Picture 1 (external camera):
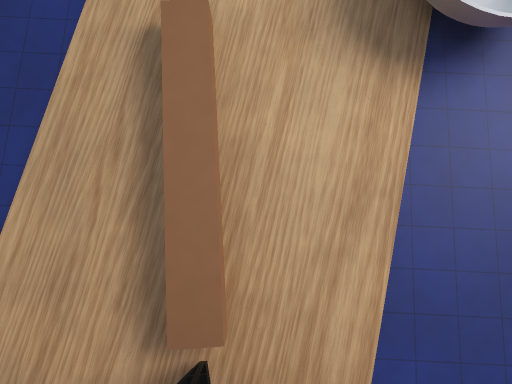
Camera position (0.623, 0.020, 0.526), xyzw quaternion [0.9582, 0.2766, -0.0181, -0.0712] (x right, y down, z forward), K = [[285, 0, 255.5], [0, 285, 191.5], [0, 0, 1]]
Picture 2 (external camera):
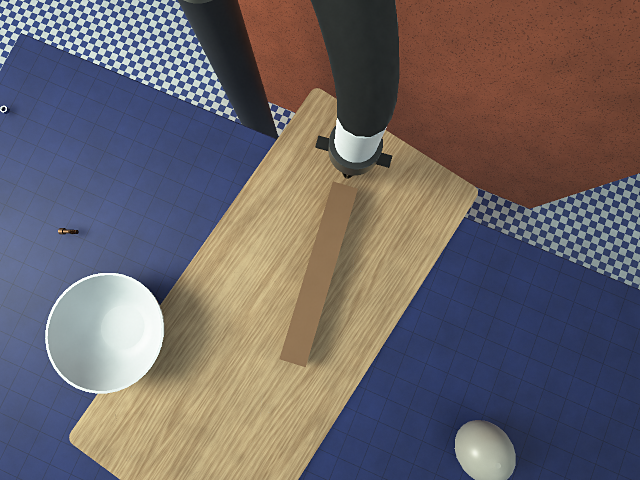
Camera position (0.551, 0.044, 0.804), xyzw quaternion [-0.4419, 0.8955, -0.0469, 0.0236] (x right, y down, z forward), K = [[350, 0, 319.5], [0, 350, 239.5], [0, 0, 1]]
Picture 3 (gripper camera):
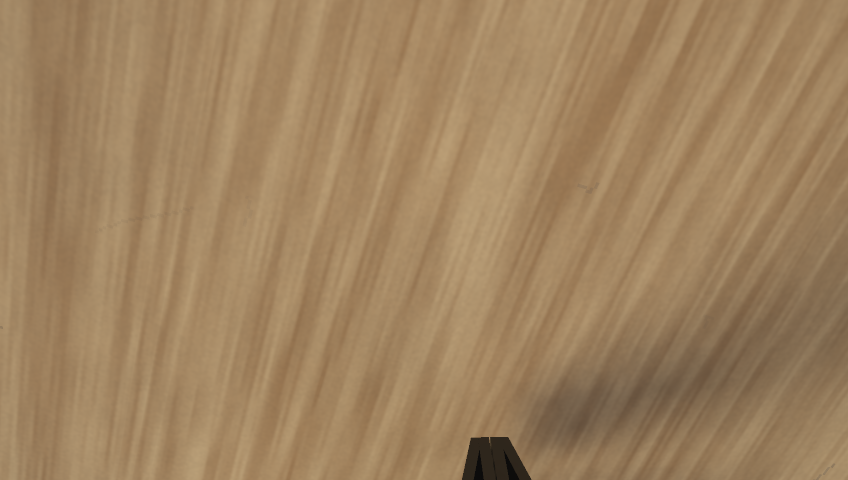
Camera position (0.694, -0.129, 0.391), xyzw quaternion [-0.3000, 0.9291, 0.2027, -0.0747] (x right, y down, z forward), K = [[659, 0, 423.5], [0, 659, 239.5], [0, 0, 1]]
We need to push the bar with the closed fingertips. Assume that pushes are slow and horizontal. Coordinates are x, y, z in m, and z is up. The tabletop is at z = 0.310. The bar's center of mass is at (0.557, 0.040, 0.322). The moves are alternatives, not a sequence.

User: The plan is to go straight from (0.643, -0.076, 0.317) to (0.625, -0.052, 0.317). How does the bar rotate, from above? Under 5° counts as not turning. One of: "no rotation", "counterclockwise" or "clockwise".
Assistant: no rotation

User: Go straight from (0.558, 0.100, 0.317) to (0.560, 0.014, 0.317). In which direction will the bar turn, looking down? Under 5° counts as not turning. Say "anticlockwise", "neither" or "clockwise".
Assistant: neither

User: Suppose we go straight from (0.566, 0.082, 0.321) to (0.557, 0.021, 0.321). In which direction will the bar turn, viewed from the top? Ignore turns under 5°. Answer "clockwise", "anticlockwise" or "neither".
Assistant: neither

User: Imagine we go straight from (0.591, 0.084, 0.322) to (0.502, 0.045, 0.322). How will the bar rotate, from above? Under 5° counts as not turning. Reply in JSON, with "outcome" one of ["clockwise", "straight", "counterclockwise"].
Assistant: {"outcome": "counterclockwise"}

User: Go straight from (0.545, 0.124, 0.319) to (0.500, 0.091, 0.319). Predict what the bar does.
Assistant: It slides, and turns counterclockwise by about 15° (seen from above).

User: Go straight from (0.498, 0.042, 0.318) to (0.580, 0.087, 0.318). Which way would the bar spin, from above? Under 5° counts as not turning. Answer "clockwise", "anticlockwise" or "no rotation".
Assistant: clockwise

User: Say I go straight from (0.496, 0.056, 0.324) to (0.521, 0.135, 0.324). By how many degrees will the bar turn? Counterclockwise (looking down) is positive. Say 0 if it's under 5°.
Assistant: -18

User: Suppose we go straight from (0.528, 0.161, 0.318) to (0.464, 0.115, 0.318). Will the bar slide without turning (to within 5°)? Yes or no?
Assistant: No

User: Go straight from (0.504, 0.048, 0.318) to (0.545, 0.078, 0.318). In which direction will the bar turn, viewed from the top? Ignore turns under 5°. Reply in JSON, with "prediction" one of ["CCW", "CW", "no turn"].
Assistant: {"prediction": "CW"}

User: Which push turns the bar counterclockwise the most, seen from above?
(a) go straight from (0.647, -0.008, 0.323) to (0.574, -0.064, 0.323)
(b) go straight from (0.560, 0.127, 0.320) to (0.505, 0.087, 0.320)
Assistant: (b)
